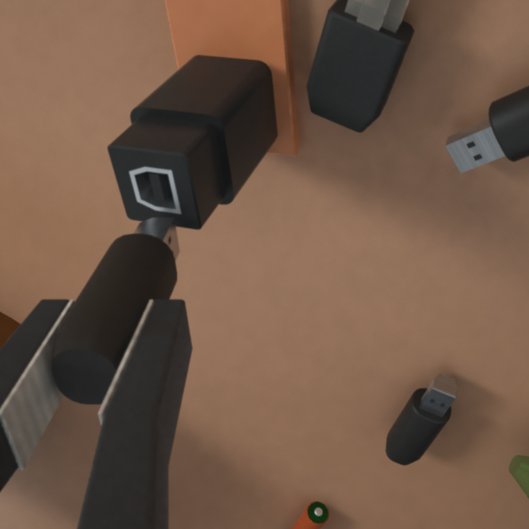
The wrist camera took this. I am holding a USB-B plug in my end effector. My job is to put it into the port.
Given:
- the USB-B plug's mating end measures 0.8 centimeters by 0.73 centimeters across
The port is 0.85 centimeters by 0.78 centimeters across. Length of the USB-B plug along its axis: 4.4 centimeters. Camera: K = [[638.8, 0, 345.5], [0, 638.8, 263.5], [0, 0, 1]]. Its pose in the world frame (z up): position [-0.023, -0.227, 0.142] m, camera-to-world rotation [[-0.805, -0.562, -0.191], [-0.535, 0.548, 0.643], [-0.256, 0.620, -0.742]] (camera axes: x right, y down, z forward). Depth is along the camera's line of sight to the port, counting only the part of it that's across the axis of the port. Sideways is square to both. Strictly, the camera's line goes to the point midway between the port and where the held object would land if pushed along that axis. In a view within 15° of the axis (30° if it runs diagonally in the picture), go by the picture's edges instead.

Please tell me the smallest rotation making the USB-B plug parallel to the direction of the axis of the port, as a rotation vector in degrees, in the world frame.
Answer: [-15, 8, 0]
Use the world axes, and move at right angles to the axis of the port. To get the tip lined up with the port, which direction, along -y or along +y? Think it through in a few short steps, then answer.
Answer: Move right ≈ -6.5 mm, along [-0.99, 0.12, 0.00]
Move to the far side ≈ -5.7 mm, along [0.12, 0.99, 0.00]
y: -6.5 × 0.12 + -5.7 × 0.99 = -6.4 mm
Final answer: -y
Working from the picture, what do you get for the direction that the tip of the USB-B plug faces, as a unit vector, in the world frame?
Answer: [0.13, 0.26, -0.96]
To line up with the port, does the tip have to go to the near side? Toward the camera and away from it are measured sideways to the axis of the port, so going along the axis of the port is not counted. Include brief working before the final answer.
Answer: Tip at (159, 234), port at (154, 189)
Gap along the axis ≈ 3.5 mm
Pushed straight in, it lands at (167, 224)
Its miss has a component of 19.3 px to the far side
Scale that way ≈ 3.36 px/mm
Offset = 19.3 / 3.36 = 5.7 mm
Final answer: yes
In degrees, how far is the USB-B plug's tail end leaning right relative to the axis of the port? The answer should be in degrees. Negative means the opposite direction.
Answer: 6
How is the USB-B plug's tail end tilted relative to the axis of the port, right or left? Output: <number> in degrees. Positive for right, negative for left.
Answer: 6
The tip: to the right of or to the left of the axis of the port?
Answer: right
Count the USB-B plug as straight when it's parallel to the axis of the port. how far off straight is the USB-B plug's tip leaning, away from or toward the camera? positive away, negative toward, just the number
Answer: +16°
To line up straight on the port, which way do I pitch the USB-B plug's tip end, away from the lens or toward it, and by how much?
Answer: Toward the lens, 16°
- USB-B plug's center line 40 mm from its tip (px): (95, 359)
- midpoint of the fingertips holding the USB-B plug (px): (118, 325)
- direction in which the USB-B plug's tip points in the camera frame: [0.00, -0.52, 0.85]
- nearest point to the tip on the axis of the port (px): (146, 199)
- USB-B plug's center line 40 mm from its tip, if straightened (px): (42, 379)
